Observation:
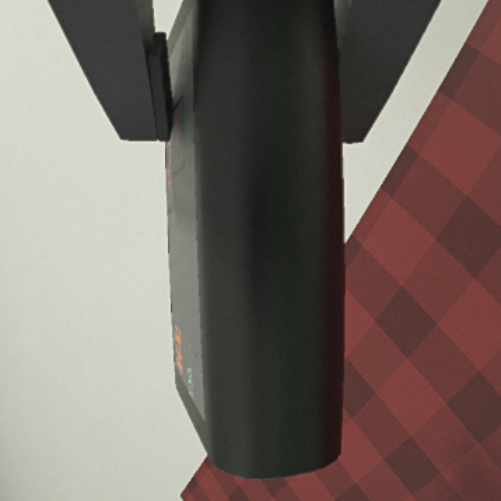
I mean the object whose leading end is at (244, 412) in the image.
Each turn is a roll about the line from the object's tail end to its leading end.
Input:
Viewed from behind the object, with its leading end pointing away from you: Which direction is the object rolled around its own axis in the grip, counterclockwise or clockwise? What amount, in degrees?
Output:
16 degrees counterclockwise
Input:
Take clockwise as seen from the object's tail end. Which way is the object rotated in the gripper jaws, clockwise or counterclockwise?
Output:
counterclockwise
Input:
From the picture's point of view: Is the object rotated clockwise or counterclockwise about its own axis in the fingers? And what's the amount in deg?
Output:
16 degrees counterclockwise
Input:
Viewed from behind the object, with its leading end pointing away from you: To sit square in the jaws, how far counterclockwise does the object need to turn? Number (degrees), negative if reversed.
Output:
-16
